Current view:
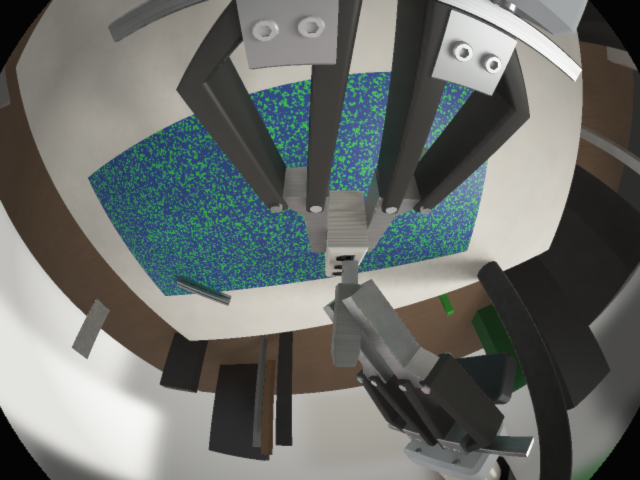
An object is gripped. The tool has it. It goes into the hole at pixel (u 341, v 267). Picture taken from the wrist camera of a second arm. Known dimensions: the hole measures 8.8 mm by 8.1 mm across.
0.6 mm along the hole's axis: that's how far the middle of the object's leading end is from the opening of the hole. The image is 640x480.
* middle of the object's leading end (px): (350, 261)
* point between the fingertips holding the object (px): (345, 294)
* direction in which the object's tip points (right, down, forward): [0.07, -0.94, 0.32]
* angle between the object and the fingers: 39°
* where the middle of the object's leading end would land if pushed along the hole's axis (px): (349, 260)
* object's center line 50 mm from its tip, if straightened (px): (352, 361)
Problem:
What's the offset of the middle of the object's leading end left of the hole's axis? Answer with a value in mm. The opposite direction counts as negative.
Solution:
-4.7
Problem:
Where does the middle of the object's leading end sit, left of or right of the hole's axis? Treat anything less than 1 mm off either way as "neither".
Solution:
right
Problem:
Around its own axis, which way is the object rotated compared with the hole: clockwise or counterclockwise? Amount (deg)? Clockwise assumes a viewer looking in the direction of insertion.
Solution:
Can't tell exactly from this view: probably between 28° clockwise and 2° counterclockwise. A closer look or another angle would help.
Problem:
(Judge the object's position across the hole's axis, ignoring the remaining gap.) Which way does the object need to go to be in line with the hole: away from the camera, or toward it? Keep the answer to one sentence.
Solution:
It needs to go away from the camera.
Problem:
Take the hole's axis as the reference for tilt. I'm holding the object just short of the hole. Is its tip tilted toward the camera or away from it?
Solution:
Toward the camera.
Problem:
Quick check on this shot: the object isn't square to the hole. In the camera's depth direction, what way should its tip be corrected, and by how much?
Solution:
Away from the camera, 4°
